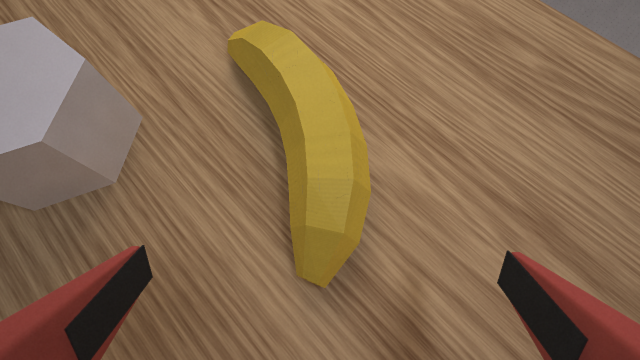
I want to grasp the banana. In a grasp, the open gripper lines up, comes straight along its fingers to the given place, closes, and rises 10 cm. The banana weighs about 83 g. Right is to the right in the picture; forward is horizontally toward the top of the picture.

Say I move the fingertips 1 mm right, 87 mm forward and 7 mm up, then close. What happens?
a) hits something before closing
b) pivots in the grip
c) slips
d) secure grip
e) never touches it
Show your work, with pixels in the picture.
Open fingertips: (189, 21) and (463, 22)
Their height above the table: 51 mm
Way in: clear.
Between the pads: nothing. They close 22 mm to the side of it.
Answer: e
